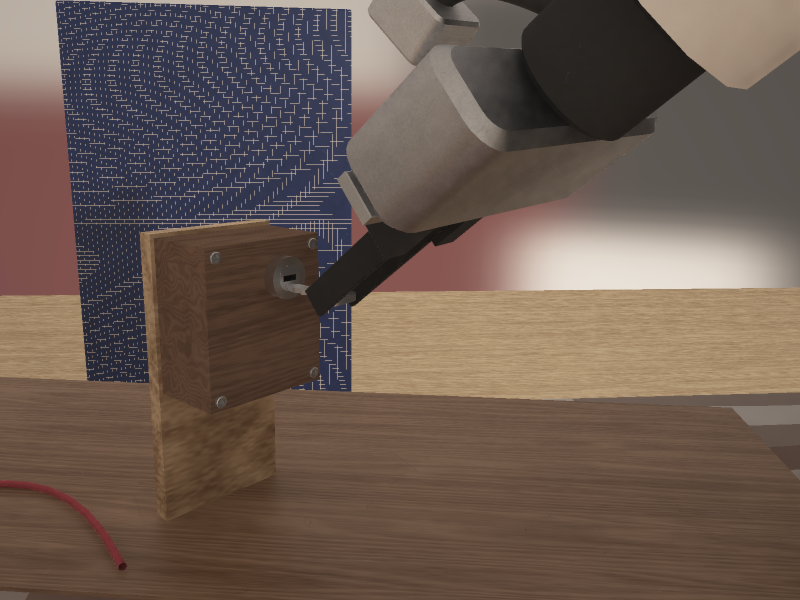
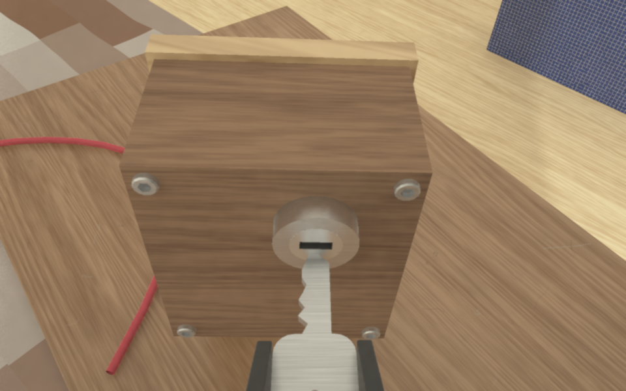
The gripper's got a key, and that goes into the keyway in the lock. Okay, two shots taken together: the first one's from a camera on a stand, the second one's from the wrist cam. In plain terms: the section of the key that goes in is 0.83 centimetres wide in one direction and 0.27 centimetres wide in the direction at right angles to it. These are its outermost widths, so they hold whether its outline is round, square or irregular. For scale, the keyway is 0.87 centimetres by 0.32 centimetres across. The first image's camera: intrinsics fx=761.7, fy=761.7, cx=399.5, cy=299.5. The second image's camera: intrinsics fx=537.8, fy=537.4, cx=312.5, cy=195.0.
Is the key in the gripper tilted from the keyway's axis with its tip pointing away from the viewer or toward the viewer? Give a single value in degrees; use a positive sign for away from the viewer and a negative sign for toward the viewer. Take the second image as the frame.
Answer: 0.0
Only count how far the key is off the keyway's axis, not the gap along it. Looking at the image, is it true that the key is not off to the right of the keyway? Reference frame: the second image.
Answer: Yes
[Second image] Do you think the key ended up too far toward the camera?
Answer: No
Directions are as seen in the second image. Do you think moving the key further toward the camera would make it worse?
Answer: No
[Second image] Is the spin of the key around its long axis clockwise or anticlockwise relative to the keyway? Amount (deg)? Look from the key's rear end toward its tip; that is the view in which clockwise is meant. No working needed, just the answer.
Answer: Anticlockwise, 2.7°
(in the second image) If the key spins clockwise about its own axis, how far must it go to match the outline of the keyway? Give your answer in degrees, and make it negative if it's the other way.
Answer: 2.7
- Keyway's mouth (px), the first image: (289, 277)
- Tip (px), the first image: (289, 287)
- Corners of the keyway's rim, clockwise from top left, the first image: (283, 276), (295, 273), (295, 279), (283, 282)
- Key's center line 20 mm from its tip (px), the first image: (314, 292)
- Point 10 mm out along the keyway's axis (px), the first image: (302, 280)
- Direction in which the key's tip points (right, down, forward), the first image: [-0.76, -0.16, 0.63]
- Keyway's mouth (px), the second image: (315, 245)
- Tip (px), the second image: (313, 256)
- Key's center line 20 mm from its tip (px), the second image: (314, 323)
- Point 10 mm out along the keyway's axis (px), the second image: (316, 277)
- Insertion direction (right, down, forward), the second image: [-0.01, -0.74, 0.67]
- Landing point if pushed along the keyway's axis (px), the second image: (313, 256)
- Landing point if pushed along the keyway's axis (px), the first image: (289, 286)
